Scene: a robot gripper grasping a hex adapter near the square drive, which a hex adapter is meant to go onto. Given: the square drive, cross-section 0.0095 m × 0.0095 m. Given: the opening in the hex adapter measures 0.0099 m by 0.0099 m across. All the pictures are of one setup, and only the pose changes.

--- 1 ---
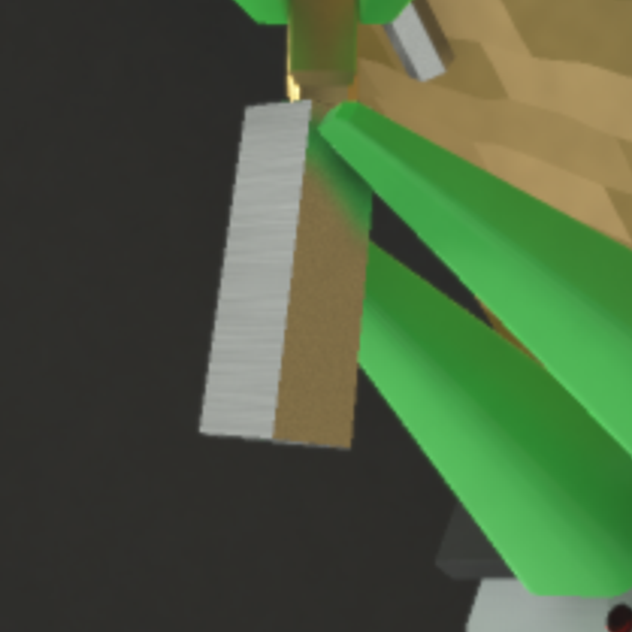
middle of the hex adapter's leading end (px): (313, 124)

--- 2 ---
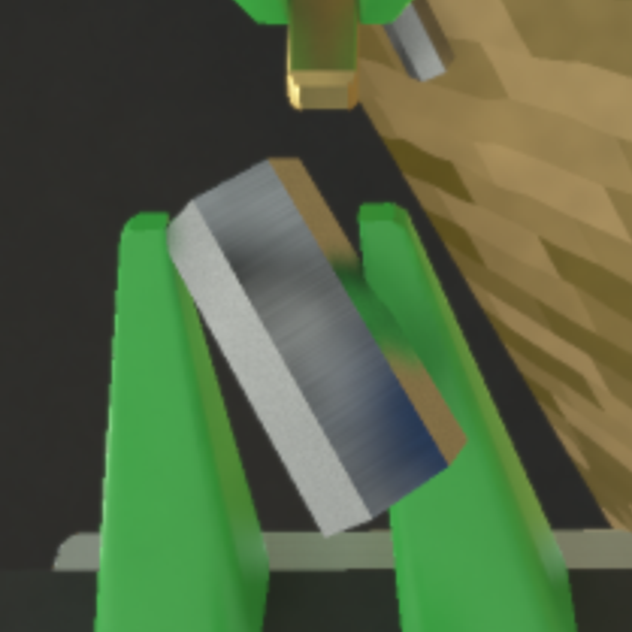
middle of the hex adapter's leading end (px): (229, 194)

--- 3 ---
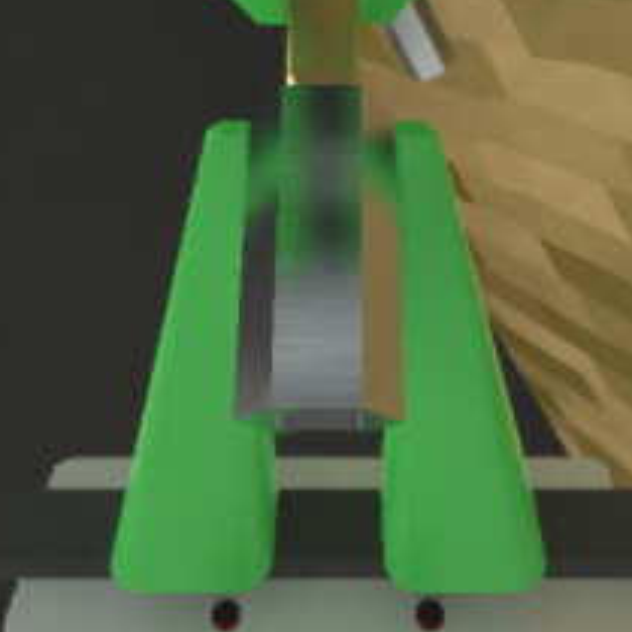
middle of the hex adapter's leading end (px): (323, 114)

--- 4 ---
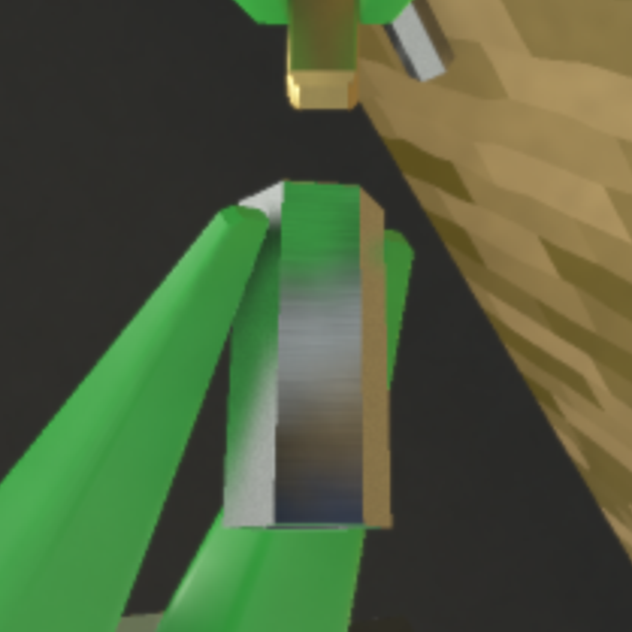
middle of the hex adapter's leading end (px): (311, 204)

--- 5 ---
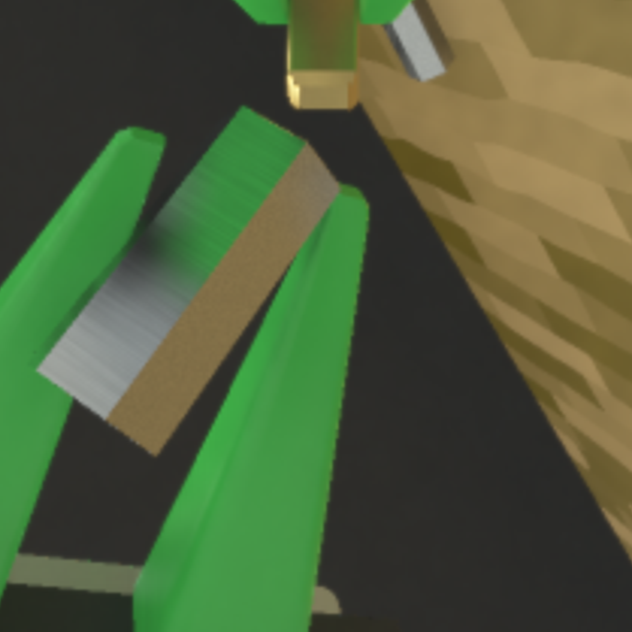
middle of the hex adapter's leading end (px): (280, 151)

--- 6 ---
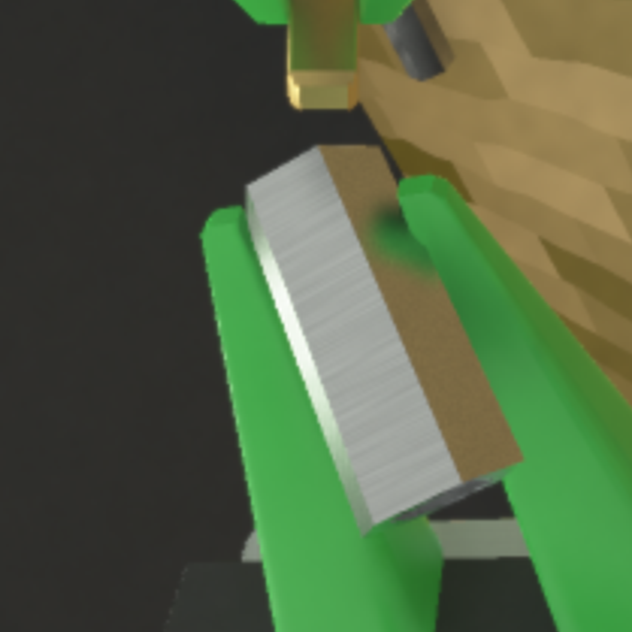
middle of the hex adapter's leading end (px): (310, 182)

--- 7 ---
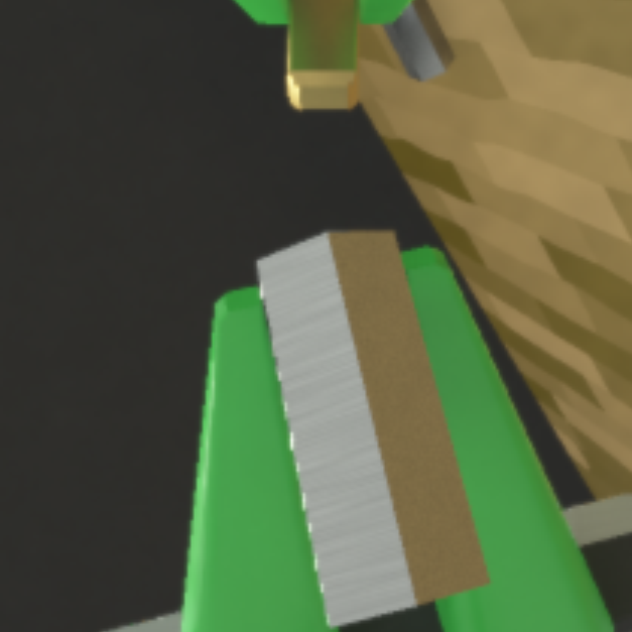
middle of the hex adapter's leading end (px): (324, 257)

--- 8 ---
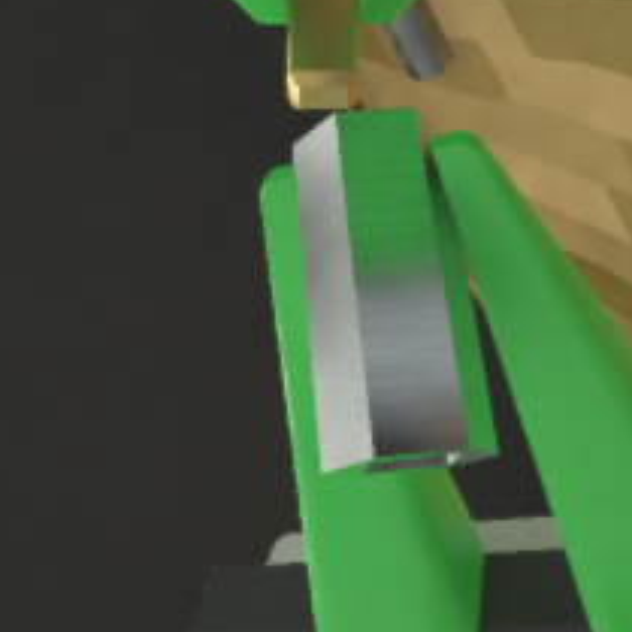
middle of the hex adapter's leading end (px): (368, 138)
